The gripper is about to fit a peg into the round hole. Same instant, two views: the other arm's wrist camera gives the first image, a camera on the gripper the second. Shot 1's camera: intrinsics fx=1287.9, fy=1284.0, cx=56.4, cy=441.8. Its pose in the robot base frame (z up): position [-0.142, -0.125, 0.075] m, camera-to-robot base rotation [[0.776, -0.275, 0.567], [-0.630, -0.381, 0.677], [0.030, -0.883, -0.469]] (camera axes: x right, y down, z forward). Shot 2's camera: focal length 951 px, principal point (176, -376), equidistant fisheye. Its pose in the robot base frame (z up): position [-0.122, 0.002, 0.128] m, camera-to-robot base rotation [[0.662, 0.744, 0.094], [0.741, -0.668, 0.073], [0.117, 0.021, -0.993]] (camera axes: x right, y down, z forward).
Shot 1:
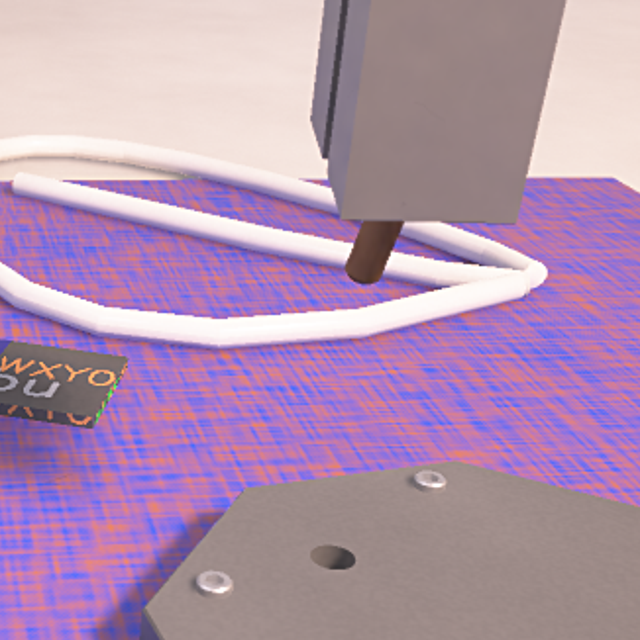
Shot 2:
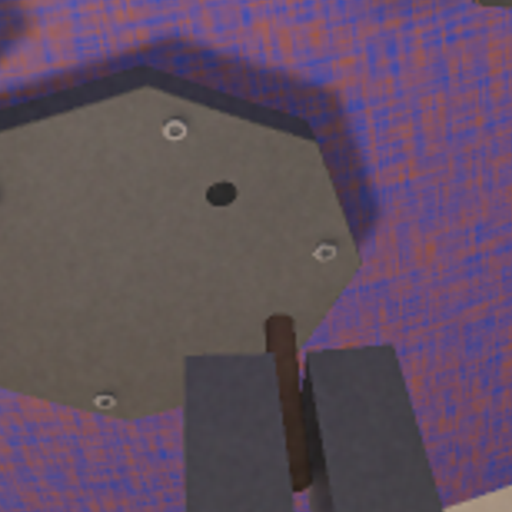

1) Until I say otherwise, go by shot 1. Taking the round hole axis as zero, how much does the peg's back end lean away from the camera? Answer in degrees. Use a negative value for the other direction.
-4
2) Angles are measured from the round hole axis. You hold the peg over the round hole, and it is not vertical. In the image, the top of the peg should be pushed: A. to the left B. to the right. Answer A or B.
A
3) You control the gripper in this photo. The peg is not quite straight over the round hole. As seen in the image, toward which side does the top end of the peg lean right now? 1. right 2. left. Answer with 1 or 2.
1
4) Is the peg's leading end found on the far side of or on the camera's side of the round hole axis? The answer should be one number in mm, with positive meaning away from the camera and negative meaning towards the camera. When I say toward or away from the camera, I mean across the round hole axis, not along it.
2
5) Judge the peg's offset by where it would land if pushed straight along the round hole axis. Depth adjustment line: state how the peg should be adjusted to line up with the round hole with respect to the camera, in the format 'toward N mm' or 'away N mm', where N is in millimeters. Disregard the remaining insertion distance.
toward 2 mm
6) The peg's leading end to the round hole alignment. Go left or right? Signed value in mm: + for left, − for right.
-2
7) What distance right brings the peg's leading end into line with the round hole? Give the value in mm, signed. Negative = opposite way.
2
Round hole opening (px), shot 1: (332, 557)
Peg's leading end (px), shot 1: (359, 278)
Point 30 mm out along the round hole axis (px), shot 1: (368, 327)
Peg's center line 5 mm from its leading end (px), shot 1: (376, 238)
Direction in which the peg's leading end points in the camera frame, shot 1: [-0.22, 0.79, 0.56]
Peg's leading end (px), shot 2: (278, 318)
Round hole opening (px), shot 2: (221, 194)
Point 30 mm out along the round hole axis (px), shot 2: (255, 305)
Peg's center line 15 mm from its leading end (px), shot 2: (287, 404)
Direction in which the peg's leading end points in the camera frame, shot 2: [0.00, -0.22, 0.97]
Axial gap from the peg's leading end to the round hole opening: 35 mm
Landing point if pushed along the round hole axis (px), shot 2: (235, 187)
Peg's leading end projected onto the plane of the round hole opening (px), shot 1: (320, 546)
